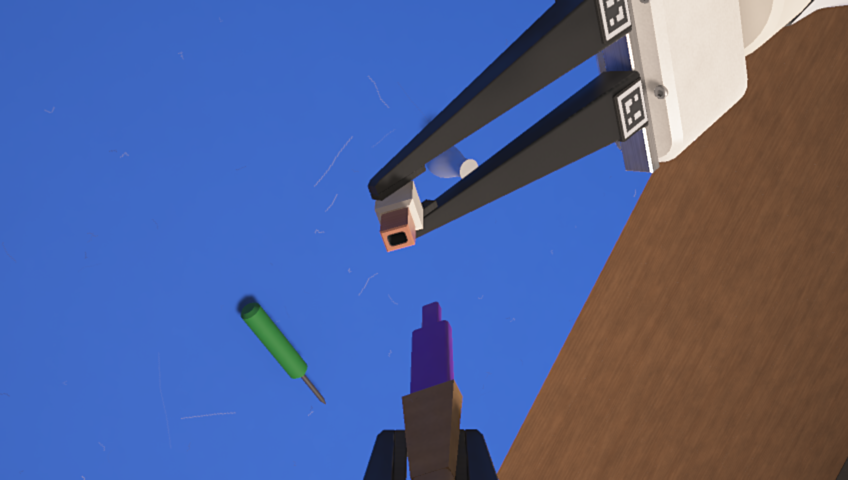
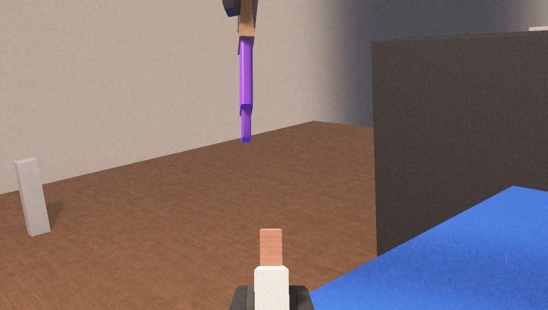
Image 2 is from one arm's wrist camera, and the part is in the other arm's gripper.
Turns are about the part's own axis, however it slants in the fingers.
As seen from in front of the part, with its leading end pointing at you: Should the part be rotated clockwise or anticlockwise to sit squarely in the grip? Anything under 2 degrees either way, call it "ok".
anticlockwise

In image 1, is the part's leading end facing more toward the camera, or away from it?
away

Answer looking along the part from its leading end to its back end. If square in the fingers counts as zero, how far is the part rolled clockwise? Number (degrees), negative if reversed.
22

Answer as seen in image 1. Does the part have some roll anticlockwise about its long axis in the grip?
yes
